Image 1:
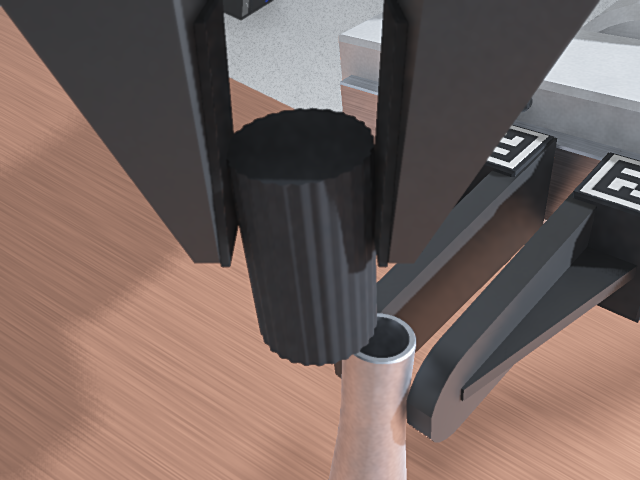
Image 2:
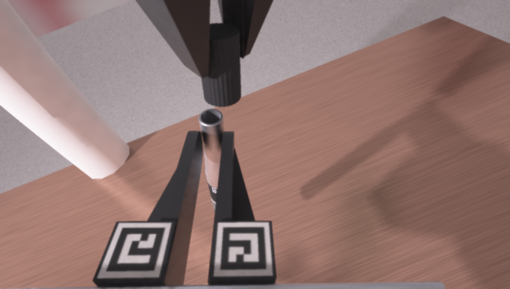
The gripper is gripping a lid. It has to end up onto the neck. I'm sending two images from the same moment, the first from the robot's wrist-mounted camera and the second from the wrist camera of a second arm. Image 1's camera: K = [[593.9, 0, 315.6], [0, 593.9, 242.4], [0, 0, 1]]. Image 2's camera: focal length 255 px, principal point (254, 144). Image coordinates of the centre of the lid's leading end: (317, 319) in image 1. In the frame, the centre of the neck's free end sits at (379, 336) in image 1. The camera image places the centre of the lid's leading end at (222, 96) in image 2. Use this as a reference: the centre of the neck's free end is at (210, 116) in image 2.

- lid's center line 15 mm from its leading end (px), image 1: (309, 235)
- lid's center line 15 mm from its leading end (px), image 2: (220, 64)
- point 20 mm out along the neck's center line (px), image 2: (205, 79)
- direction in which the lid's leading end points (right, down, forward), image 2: [-0.01, 0.72, 0.70]
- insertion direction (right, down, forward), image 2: [-0.03, 0.63, 0.78]
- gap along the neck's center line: 5 mm
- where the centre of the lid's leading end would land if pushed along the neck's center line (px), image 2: (223, 104)
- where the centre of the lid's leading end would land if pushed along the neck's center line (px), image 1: (317, 346)

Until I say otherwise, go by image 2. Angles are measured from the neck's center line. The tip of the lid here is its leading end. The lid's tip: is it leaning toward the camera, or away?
toward

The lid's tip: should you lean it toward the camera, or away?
away

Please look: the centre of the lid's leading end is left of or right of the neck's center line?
right

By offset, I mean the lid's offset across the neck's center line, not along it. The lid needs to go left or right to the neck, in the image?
Left

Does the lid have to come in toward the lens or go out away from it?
in

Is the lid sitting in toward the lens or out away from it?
out
